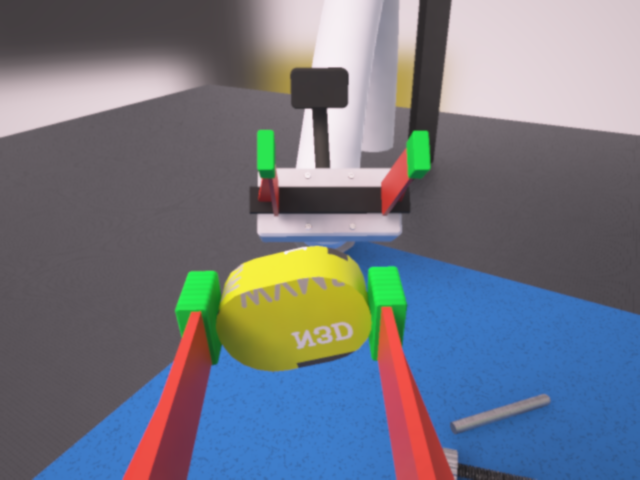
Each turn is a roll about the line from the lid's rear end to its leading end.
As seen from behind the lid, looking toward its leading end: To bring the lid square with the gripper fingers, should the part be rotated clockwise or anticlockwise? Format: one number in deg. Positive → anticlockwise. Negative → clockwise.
-14.5
